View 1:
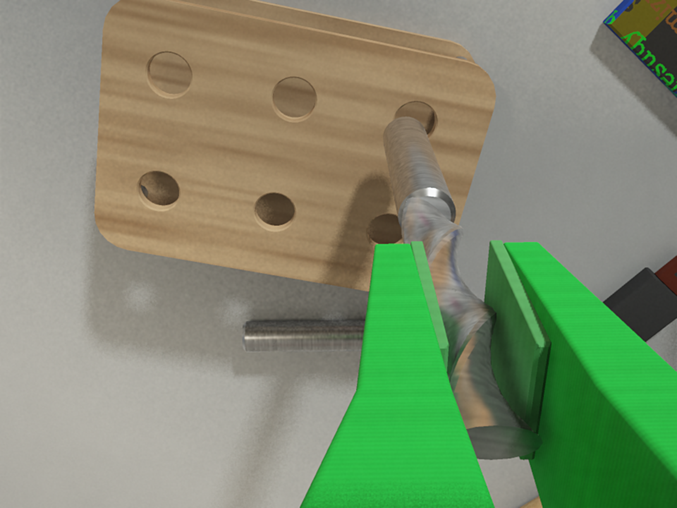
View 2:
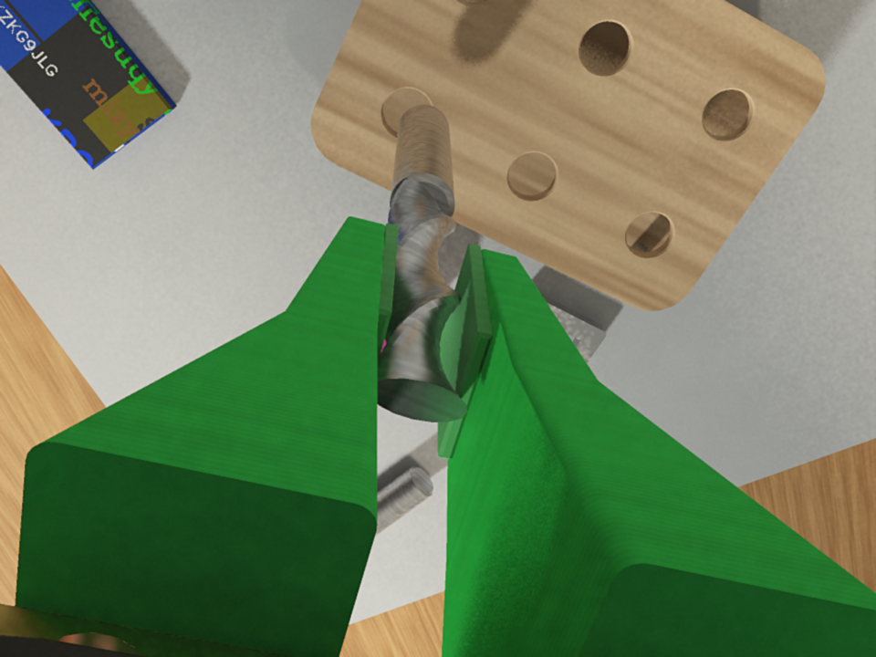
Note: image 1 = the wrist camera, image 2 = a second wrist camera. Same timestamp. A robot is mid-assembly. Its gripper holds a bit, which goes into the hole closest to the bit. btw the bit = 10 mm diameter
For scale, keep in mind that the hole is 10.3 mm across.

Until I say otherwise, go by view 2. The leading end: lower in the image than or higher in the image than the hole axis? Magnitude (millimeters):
1 mm lower

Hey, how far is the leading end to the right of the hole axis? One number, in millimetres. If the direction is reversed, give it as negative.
3

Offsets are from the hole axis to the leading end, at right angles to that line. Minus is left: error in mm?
3 mm

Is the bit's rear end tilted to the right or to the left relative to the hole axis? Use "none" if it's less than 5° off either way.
none

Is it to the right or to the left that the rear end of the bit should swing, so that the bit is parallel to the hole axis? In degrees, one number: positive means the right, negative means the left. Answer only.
0
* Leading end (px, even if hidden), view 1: (404, 136)
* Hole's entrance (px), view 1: (415, 123)
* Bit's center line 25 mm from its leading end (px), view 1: (415, 174)
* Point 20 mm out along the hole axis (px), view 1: (424, 149)
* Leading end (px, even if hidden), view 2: (423, 128)
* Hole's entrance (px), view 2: (407, 113)
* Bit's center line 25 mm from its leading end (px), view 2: (423, 166)
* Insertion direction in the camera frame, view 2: [-0.01, -0.46, 0.89]
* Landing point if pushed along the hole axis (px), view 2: (424, 116)
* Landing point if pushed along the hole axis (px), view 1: (400, 124)
